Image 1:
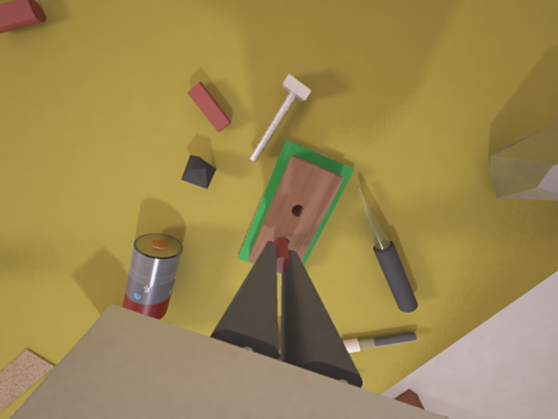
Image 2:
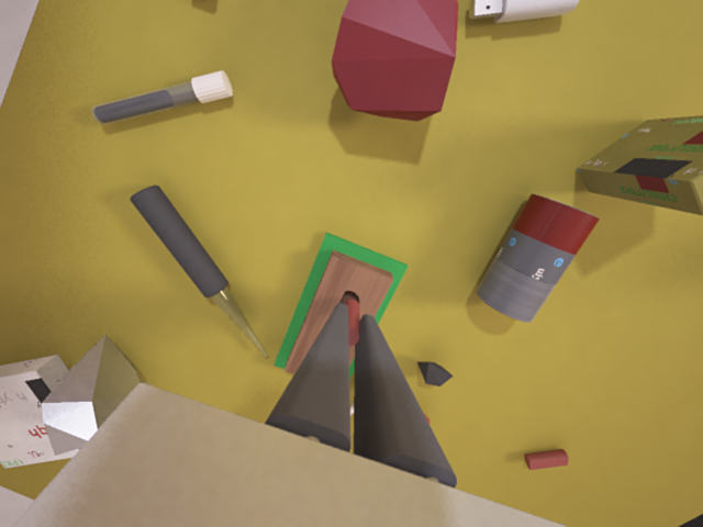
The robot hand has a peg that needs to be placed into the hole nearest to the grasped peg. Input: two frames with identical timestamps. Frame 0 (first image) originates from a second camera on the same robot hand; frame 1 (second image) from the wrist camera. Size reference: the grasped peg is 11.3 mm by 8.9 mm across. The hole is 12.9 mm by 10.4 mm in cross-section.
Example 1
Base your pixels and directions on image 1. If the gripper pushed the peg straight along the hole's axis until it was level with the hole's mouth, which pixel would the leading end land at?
[280, 242]

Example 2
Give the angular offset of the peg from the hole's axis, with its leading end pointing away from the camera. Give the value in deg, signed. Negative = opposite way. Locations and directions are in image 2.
-2

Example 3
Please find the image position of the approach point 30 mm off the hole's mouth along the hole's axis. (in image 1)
[282, 267]

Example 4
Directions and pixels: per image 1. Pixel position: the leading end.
[280, 244]

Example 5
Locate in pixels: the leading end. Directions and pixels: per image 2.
[350, 307]

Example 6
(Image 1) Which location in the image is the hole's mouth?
[281, 245]

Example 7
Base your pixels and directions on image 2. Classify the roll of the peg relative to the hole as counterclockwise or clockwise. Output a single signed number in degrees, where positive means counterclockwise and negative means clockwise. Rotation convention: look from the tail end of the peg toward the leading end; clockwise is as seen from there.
-3

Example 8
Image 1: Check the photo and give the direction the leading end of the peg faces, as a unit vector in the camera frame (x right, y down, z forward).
[-0.03, -0.34, 0.94]

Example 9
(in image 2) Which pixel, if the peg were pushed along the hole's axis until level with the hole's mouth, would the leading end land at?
[350, 304]

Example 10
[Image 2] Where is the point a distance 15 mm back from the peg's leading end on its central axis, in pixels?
[349, 321]

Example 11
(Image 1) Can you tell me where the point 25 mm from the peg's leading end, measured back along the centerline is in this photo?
[281, 262]

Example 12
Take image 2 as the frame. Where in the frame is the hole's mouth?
[348, 301]

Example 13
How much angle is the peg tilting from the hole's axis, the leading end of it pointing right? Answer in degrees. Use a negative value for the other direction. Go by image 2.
+2

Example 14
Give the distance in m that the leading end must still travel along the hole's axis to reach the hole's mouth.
0.0035 m

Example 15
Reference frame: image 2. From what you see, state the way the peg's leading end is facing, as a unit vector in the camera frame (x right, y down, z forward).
[0.03, -0.40, 0.92]

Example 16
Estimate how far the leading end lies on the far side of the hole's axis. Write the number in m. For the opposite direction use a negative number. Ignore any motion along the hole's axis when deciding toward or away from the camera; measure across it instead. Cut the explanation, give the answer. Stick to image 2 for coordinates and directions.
+0.0023

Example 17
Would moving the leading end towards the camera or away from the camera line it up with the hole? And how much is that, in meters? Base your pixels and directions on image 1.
away, 0.0023 m

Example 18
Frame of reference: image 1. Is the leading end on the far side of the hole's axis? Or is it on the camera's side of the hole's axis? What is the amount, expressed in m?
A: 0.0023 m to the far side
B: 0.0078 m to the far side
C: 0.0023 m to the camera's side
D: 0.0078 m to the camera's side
C
